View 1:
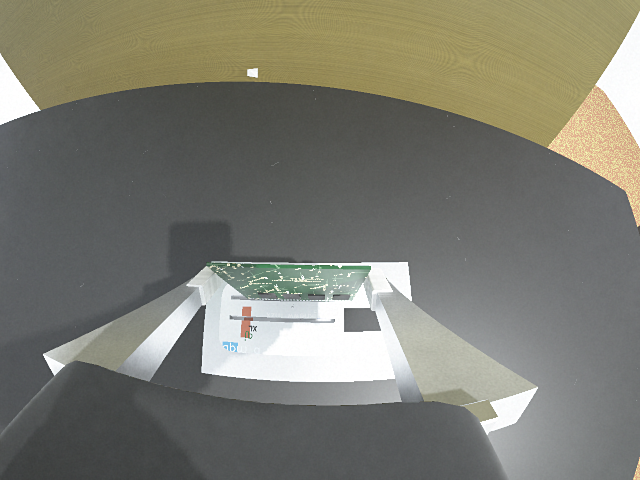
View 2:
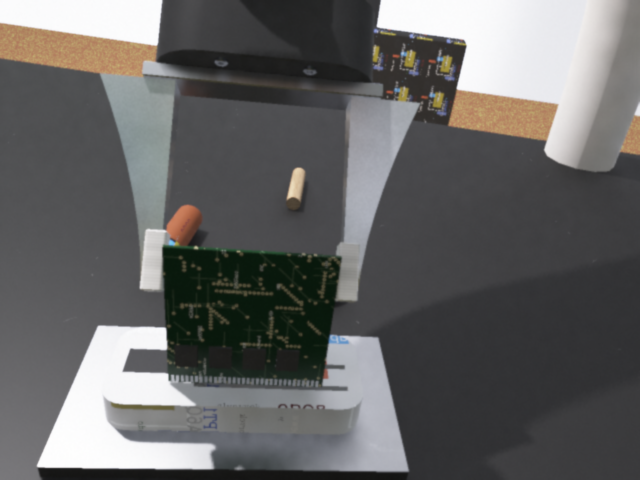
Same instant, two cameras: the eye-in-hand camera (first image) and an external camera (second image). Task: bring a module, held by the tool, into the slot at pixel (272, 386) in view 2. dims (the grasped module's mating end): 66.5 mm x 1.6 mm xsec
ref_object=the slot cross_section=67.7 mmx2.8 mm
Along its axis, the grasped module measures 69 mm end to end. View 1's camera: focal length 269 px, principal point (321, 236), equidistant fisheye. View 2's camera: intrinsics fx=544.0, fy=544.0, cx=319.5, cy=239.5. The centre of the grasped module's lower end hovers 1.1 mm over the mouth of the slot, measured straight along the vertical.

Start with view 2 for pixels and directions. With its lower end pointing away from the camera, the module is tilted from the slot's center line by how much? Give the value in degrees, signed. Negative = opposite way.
0
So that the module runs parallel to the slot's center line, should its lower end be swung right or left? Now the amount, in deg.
0 degrees
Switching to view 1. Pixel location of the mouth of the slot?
(281, 299)
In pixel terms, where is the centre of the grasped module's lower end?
(299, 299)
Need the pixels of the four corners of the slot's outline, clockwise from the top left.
(231, 295), (334, 297), (334, 301), (231, 299)
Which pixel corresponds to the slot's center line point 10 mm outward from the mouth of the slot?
(279, 295)
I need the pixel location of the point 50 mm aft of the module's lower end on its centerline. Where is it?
(290, 278)
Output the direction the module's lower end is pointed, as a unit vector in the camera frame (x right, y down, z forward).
[0.00, 0.41, 0.91]
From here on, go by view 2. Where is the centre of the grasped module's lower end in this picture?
(246, 383)
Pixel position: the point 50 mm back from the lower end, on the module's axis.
(251, 291)
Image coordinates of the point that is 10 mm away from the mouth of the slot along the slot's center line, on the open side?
(273, 369)
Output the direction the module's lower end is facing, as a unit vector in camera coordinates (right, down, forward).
[-0.11, 0.85, 0.51]
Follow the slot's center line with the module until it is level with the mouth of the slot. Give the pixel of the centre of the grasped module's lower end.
(246, 385)
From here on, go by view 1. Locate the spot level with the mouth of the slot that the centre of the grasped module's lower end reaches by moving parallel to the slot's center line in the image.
(299, 300)
